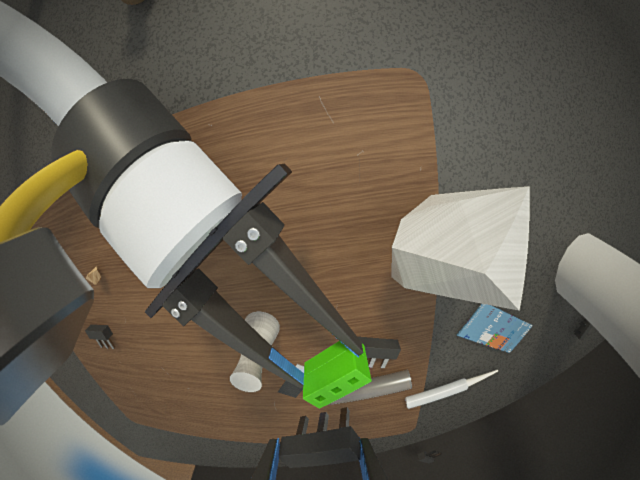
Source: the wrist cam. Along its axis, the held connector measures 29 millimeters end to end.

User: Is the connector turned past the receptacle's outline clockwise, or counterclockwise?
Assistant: clockwise
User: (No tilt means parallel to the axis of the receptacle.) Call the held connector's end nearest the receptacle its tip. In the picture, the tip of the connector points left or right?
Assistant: right
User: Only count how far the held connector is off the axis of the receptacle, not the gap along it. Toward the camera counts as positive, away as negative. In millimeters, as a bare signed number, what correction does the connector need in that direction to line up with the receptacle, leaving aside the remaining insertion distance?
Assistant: 2.4
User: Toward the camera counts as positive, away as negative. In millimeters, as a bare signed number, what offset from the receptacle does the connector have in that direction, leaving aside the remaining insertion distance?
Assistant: -2.4
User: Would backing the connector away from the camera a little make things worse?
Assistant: Yes
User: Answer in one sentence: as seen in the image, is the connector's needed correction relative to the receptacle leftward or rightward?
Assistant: Its needed correction is rightward.
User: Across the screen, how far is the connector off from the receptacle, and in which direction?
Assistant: 7.1 mm to the left
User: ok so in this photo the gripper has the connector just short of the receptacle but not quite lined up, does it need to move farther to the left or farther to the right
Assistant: farther to the right
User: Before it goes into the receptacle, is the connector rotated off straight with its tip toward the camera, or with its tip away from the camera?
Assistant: It's rotated with its tip away from the camera.
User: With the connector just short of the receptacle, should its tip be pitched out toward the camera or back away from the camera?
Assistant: Out toward the camera
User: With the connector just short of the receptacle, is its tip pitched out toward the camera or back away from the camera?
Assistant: Back away from the camera
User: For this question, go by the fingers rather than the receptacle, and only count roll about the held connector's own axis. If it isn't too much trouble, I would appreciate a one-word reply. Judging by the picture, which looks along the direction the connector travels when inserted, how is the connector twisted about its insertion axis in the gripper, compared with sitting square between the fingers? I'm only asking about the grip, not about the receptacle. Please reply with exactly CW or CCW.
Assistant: CCW
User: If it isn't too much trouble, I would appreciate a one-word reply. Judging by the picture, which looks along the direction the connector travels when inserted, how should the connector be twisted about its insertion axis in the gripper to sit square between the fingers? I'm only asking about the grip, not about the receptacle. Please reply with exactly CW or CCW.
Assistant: CW
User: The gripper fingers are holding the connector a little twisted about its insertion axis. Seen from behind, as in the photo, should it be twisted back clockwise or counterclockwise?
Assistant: Clockwise
